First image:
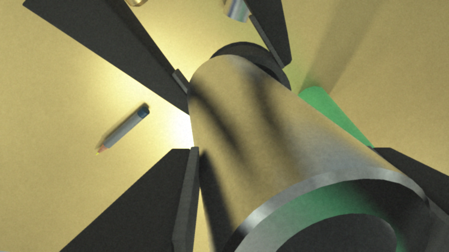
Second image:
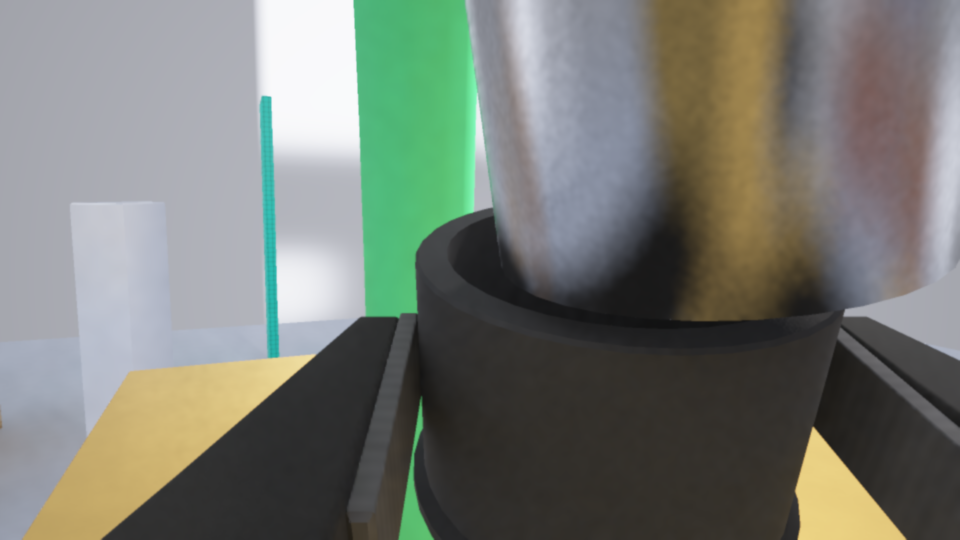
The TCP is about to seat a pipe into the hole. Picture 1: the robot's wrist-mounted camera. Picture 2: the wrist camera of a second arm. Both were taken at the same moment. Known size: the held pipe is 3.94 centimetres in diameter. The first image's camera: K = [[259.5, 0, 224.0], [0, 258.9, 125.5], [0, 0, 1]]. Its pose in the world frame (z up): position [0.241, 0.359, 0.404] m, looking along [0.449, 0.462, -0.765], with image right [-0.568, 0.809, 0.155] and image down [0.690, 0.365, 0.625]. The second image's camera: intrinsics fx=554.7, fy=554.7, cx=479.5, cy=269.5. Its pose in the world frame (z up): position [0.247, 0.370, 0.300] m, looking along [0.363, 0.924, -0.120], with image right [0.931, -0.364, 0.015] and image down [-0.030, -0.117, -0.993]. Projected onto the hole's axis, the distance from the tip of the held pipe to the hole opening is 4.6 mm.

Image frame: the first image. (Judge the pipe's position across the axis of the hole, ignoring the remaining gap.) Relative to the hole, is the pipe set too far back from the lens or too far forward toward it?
Too far forward toward the lens, 6.5 mm.
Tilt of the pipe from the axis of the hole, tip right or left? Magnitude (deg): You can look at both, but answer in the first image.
9 degrees left
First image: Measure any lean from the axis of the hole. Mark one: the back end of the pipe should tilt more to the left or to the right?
left
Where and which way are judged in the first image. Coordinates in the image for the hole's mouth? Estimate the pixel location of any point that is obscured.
(246, 100)
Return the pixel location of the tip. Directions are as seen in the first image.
(227, 95)
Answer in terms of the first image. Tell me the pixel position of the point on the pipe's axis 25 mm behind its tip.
(238, 114)
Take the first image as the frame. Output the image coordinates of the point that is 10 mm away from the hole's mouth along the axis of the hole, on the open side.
(248, 108)
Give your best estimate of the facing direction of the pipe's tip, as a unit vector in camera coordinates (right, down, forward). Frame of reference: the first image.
[-0.18, -0.42, 0.89]
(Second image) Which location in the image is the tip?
(699, 238)
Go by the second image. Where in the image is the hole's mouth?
(615, 249)
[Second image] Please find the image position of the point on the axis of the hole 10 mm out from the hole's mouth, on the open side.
(623, 164)
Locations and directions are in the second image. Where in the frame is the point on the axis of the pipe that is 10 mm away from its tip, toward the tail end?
(696, 135)
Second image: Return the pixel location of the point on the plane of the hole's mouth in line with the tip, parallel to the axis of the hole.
(692, 281)
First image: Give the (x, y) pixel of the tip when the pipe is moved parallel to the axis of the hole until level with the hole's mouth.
(226, 92)
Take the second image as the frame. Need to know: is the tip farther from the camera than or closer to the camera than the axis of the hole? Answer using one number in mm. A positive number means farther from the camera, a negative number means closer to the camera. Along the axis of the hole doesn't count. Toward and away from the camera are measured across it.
-7.3
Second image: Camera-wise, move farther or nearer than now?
Farther
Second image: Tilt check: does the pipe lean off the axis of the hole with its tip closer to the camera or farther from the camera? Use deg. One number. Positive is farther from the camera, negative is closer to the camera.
-2
